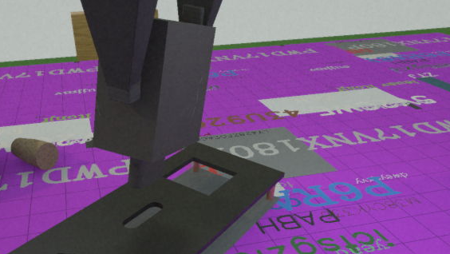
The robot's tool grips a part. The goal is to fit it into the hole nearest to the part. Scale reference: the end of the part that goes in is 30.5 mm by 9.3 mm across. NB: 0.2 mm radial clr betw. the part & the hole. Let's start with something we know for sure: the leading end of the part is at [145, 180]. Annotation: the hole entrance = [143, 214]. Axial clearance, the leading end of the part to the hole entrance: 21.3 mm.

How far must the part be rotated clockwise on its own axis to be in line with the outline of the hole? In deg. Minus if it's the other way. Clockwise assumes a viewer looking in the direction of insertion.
10

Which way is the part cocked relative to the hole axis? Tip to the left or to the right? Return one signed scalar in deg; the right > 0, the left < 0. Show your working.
Tip at [145, 180]
50 mm back along its center line: [156, 89]
If it were straight, that would be at [145, 93]
The difference has a component of 10.5 px to the right
At about 2.0 px/mm, that's 10.5 / 2.0 = 5.2 mm
Its back end leans asin(5.2 / 50) = 6° that way, so its tip points to the left
Answer: -6

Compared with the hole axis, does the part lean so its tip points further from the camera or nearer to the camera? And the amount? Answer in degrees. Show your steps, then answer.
If it were straight, the part would be seen about 59° from end-on
It's seen about 70° from end-on
Its back end leans 70 - 59 = 11° further from the camera, so its tip points nearer to the camera
Answer: 11 degrees nearer

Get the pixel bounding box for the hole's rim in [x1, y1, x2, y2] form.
[122, 202, 163, 228]

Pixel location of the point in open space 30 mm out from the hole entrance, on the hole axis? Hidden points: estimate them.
[143, 168]

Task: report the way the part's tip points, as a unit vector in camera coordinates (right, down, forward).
[-0.14, 0.92, 0.37]

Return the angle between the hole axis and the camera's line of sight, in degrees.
55

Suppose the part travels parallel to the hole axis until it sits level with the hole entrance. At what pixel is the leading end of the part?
[145, 212]

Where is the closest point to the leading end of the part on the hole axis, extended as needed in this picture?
[143, 182]
